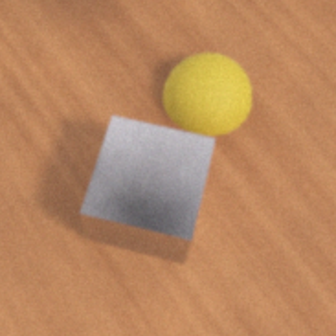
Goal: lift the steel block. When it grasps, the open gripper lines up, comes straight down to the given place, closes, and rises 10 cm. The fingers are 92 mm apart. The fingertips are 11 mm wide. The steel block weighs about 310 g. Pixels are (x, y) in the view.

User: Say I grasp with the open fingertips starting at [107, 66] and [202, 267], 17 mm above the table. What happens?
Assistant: It's held firmly, and lifts cleanly.
